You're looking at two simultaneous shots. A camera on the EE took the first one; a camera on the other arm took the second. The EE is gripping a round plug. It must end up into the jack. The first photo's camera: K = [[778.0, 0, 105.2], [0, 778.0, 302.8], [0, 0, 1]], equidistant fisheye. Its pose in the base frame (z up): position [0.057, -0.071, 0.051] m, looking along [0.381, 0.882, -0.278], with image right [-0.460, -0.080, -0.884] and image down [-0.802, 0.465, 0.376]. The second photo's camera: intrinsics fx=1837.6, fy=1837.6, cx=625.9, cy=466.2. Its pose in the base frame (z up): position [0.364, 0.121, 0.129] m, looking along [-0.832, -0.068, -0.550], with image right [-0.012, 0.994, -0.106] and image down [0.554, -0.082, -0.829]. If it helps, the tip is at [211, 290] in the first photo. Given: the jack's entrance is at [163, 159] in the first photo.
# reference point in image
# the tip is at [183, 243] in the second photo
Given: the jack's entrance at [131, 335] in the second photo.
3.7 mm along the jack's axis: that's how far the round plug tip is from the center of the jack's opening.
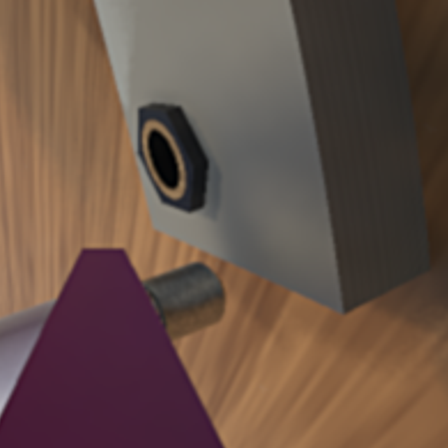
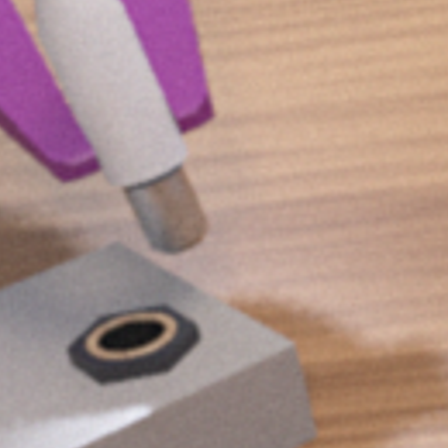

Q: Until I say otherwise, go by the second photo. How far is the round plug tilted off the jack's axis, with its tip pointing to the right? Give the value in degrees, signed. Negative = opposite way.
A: 9
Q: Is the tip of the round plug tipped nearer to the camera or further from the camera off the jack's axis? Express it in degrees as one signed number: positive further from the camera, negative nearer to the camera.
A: -5
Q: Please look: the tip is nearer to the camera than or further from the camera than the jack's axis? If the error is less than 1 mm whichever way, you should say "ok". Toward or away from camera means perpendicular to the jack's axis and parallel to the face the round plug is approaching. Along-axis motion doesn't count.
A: further
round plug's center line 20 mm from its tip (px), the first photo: [103, 331]
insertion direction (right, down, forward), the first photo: [0.88, -0.38, 0.28]
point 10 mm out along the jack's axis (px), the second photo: [114, 277]
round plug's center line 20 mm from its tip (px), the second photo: [131, 132]
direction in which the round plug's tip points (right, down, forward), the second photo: [0.28, 0.81, 0.51]
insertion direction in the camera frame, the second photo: [0.11, 0.83, 0.55]
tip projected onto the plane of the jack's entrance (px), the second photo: [189, 264]
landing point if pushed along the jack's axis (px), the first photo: [231, 281]
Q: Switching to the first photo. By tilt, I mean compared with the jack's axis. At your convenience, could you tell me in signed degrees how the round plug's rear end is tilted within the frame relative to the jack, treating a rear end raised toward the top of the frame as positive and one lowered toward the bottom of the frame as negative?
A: +3°
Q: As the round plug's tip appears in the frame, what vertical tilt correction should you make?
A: Tip tilted up
